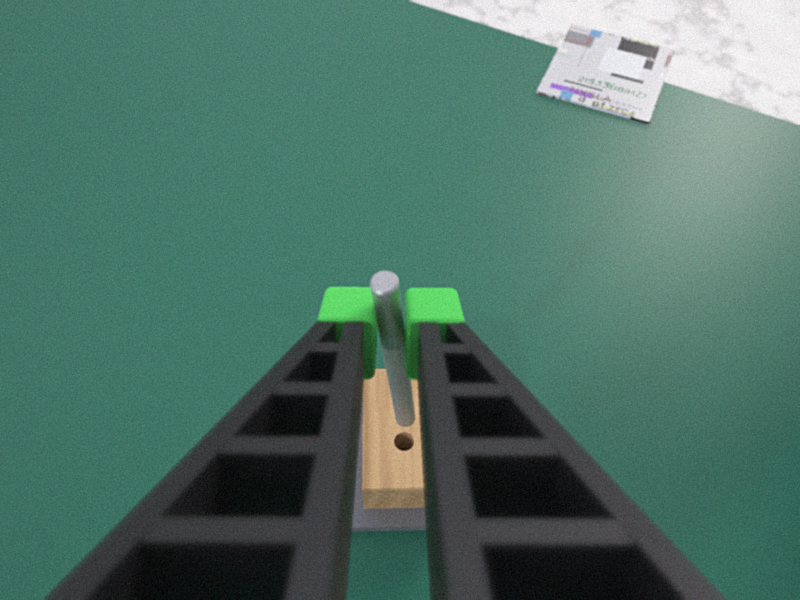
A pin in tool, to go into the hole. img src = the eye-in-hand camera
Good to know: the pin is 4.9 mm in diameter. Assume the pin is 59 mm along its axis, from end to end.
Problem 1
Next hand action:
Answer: Swing the pin's tail end 5 deg right and 4 deg away from the camera, pivoting on its leading end. Then slide it straight in.
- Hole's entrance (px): [404, 441]
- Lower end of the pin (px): [405, 418]
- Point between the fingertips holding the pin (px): [391, 315]
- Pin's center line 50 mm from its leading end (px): [388, 309]
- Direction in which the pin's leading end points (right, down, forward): [0.07, 0.54, 0.84]
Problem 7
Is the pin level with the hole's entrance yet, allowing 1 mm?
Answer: No
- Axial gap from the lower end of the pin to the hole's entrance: 0.0136 m
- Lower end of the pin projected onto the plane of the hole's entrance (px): [404, 441]
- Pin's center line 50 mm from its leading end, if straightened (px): [412, 296]
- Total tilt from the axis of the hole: 6 deg
